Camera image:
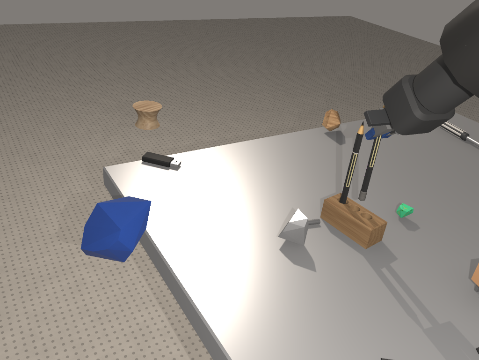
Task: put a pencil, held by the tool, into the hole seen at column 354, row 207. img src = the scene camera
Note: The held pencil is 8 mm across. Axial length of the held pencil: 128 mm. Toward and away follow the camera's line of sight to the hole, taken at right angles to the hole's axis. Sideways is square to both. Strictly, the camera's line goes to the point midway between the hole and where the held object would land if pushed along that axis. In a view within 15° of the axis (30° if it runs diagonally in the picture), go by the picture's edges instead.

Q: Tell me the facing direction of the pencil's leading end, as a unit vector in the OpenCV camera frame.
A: [-0.09, 0.87, 0.49]
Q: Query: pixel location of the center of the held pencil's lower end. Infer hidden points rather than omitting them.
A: (361, 199)
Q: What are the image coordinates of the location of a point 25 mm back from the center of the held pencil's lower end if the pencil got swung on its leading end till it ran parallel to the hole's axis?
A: (366, 181)
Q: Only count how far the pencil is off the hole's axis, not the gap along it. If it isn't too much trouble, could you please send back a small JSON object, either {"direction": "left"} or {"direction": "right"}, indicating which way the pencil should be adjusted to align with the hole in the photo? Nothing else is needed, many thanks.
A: {"direction": "left"}
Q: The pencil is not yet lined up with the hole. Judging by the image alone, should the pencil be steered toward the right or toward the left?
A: Toward the left
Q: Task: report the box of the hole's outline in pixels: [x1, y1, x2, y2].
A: [349, 204, 360, 211]
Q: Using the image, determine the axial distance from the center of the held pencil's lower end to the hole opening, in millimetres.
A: 10.4
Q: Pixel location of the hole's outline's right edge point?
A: (360, 209)
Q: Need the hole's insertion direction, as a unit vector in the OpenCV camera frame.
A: [-0.10, 0.86, 0.50]
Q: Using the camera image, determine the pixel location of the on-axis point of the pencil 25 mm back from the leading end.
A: (366, 181)
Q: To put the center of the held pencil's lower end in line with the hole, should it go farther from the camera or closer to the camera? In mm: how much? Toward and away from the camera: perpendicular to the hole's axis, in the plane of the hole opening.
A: Unclear from this view: probably between 9.0 mm closer and 2.0 mm farther. A closer look or another angle would help.
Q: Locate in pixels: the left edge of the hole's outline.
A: (349, 206)
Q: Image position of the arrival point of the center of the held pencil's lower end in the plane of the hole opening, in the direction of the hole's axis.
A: (359, 207)
